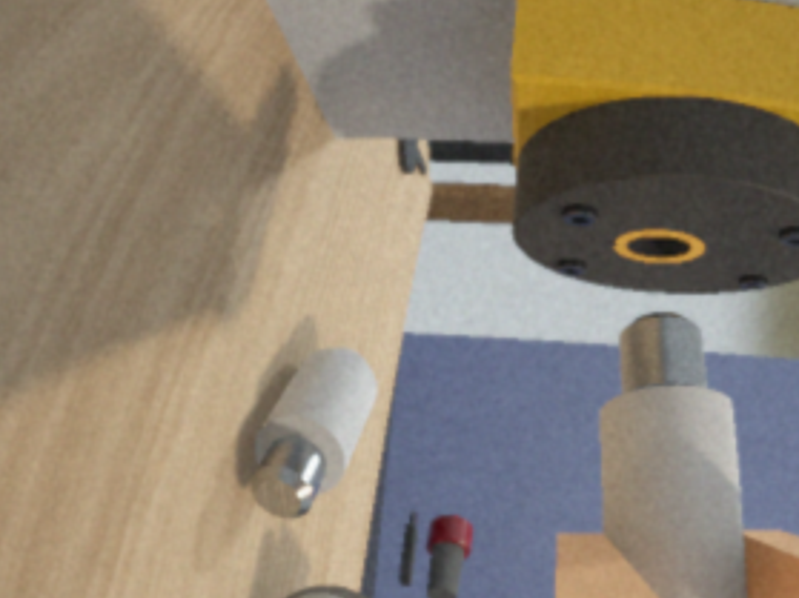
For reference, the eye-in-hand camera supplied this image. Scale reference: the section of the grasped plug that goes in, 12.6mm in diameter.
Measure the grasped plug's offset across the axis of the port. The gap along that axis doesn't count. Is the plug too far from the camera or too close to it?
Too close to the camera, by 31.3 mm.
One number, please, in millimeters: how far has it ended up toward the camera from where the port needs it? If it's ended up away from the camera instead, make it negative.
+31.3 mm
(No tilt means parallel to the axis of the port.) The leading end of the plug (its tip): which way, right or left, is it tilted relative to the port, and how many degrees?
Left, 6°
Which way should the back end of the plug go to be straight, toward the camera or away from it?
Away from the camera, by 13°.
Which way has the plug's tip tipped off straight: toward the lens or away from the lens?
Away from the lens, by 13°.
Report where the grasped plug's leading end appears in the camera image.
(659, 325)
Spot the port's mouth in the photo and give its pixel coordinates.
(658, 247)
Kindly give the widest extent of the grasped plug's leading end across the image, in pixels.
58 px
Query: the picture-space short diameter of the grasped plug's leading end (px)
27 px
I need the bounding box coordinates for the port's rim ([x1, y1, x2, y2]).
[625, 235, 691, 258]
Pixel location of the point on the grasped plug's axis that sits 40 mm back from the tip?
(675, 592)
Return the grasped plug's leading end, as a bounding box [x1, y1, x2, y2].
[630, 311, 688, 338]
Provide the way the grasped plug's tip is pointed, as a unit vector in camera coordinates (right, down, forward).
[0.00, -0.94, 0.33]
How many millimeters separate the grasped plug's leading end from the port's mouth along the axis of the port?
24.3 mm
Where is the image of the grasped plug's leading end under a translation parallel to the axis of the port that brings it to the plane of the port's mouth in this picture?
(662, 179)
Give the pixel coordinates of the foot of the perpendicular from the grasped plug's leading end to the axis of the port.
(655, 366)
